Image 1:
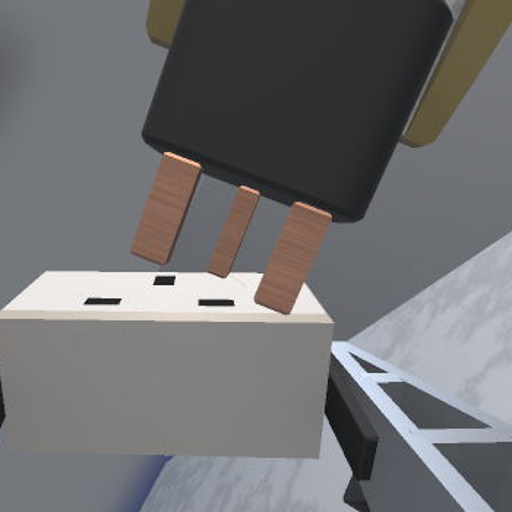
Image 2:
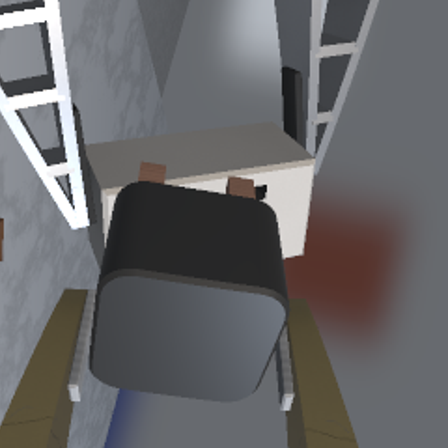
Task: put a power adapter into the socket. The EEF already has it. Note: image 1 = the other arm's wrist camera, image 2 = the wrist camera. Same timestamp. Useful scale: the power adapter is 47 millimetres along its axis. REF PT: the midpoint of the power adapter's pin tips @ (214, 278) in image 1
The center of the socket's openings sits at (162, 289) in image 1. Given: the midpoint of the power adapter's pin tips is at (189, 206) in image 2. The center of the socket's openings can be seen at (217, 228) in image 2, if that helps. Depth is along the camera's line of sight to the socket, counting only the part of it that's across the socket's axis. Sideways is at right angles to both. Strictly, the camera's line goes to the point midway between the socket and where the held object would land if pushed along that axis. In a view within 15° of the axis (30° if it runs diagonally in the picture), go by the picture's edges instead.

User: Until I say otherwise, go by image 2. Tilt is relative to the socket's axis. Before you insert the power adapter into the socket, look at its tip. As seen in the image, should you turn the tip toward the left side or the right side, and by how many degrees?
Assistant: The left side, 20 degrees

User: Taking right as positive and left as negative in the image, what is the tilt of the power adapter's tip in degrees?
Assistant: 20°

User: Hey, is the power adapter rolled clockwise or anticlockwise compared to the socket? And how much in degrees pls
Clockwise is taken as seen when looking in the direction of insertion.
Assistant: 8° clockwise

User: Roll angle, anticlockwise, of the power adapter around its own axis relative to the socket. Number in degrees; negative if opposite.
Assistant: -8

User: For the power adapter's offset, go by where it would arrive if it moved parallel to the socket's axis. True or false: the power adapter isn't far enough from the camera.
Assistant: True
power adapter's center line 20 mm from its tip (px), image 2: (187, 257)
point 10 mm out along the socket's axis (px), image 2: (230, 247)
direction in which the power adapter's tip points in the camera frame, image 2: [0.05, -0.56, 0.82]
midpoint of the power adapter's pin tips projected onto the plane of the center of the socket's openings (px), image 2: (182, 196)
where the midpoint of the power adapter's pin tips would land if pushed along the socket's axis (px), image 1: (213, 306)

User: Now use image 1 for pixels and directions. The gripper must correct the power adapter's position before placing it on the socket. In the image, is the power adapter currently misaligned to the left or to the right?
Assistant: To the right
